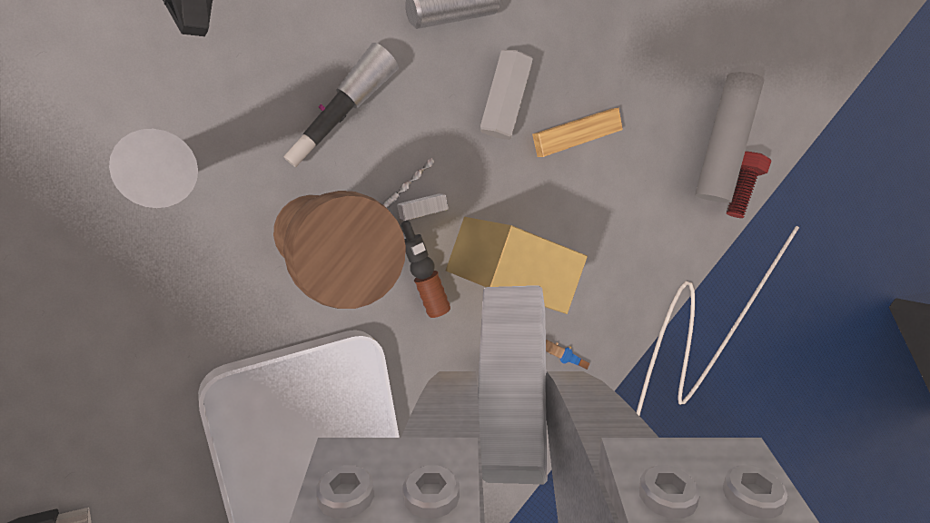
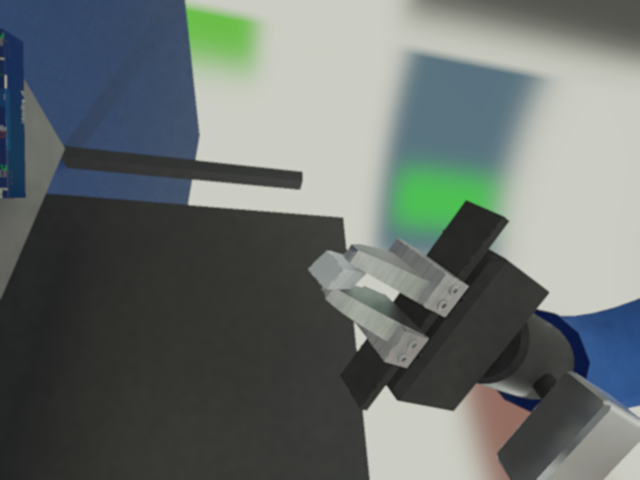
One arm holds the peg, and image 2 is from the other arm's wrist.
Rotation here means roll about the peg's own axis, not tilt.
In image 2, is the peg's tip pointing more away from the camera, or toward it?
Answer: Toward
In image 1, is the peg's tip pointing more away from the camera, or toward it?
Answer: Away
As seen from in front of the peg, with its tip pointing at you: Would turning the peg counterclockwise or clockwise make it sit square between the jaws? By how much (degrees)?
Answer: Counterclockwise, 10°
